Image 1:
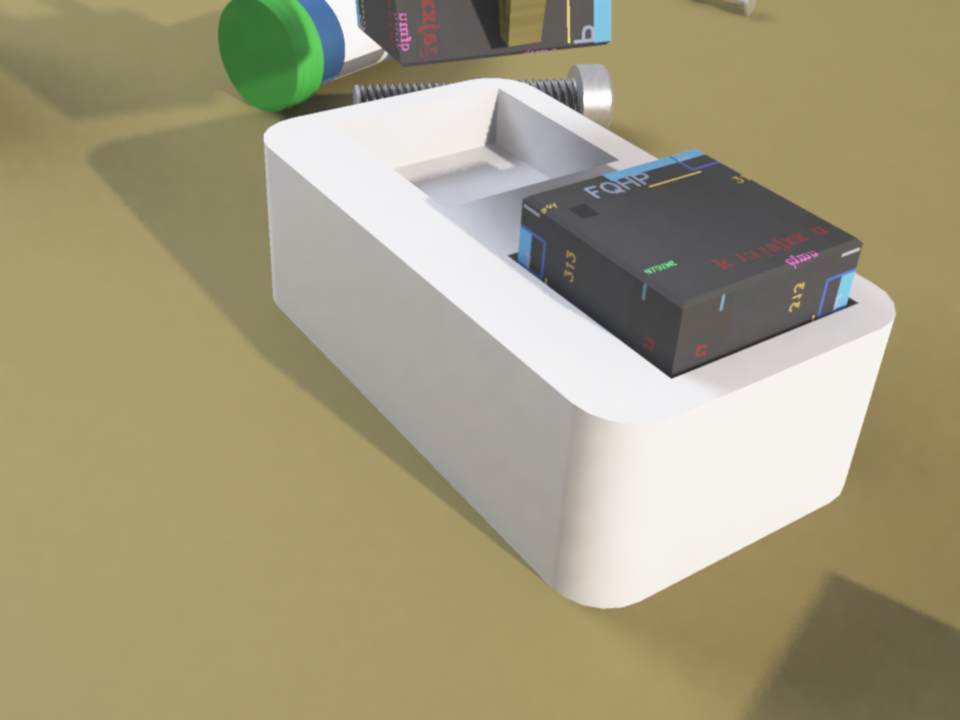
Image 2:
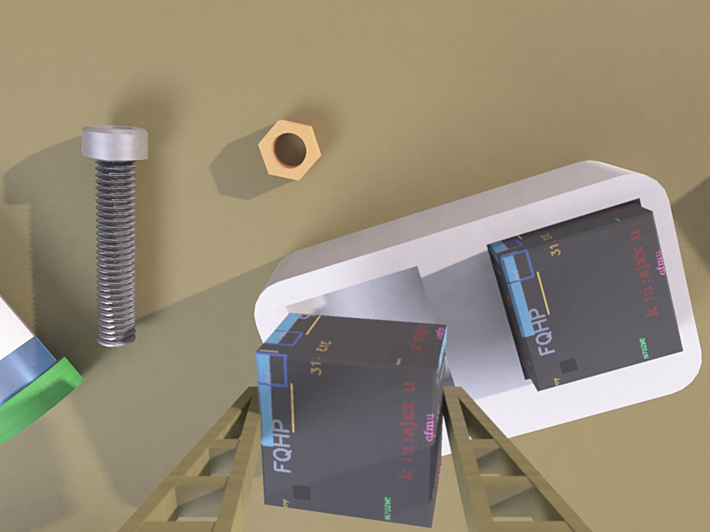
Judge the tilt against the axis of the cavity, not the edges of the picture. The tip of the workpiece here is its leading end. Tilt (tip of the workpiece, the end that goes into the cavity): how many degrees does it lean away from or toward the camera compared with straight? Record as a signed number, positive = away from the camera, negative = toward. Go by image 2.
-3°

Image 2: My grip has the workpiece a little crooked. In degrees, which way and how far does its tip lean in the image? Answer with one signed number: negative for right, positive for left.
-10°

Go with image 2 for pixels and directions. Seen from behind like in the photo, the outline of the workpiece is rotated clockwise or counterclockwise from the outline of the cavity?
clockwise
